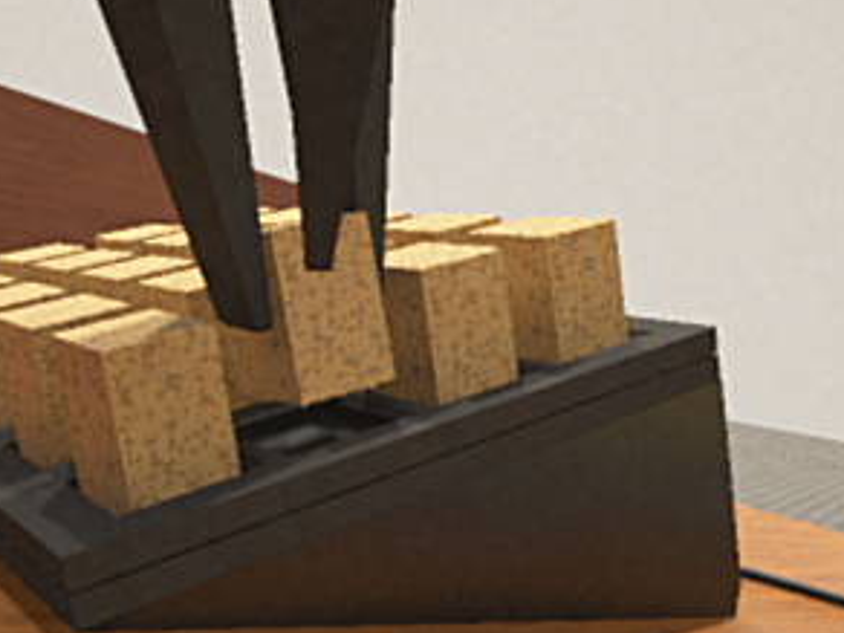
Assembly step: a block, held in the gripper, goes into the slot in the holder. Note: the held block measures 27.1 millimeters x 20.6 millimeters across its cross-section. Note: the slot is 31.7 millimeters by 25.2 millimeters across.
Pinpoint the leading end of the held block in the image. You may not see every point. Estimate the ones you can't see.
(315, 388)
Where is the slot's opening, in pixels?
(308, 418)
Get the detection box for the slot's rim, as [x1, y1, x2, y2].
[216, 390, 405, 452]
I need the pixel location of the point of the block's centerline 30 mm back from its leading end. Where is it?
(287, 238)
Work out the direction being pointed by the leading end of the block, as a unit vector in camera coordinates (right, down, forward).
[0.17, 0.98, 0.09]
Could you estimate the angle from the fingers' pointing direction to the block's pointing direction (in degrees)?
5 deg
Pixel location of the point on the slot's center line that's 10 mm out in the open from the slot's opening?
(300, 369)
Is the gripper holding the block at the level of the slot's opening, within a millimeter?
No
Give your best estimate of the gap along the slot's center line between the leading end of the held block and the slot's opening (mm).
5.9 mm
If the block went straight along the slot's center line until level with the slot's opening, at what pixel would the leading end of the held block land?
(319, 417)
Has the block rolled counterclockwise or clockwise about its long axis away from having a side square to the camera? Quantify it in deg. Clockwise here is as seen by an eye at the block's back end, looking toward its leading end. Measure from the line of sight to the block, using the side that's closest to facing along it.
Counterclockwise, 28 deg
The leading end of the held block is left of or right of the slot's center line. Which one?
Right
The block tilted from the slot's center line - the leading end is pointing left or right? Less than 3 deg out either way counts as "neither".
neither
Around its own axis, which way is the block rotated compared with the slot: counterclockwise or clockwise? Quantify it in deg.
0 deg
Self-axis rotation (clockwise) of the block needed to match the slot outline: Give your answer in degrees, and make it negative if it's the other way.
0
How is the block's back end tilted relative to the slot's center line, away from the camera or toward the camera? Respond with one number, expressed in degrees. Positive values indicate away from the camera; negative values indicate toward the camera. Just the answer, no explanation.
5
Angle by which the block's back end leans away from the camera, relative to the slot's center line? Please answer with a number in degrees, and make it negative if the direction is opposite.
5
